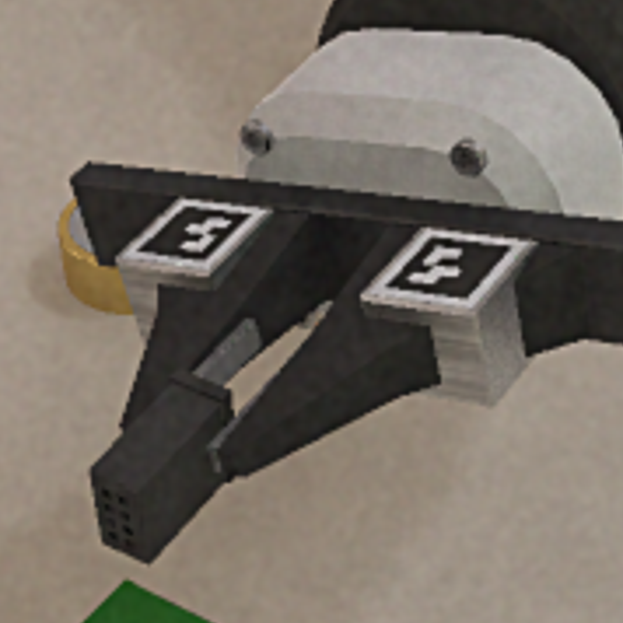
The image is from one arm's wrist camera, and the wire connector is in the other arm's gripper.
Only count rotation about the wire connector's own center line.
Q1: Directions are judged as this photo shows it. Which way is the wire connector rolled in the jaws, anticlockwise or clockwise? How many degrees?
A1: Clockwise, 13°
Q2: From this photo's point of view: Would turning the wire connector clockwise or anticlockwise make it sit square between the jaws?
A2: Anticlockwise
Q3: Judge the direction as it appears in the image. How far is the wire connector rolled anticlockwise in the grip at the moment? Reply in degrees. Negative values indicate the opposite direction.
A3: -13
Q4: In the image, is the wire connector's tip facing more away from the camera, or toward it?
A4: Toward
